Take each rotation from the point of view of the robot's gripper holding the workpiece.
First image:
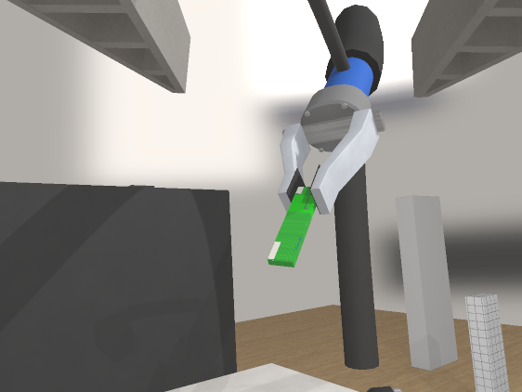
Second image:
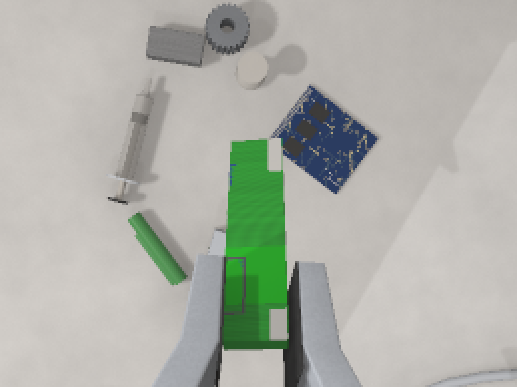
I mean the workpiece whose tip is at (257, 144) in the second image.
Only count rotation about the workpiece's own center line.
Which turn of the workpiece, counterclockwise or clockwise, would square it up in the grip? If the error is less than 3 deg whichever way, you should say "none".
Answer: clockwise
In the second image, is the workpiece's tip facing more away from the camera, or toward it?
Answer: away
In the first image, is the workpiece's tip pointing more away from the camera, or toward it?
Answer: toward
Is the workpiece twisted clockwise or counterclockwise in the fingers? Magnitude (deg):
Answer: 11 deg counterclockwise
